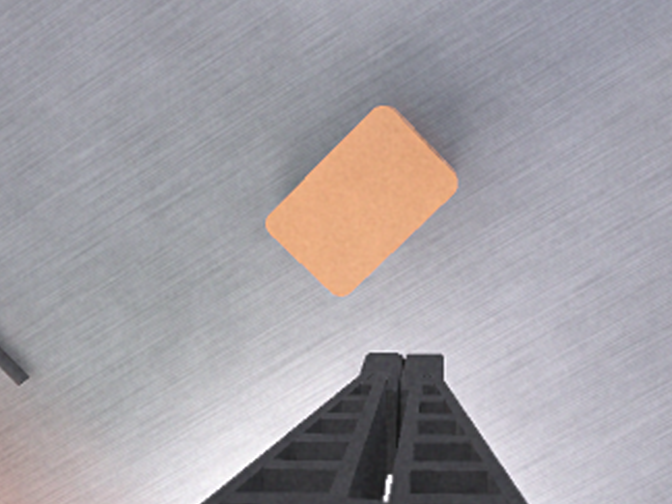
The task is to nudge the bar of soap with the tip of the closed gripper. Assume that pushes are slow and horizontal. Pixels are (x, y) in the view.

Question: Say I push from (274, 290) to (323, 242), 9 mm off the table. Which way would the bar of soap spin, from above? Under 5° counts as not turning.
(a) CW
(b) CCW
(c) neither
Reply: c
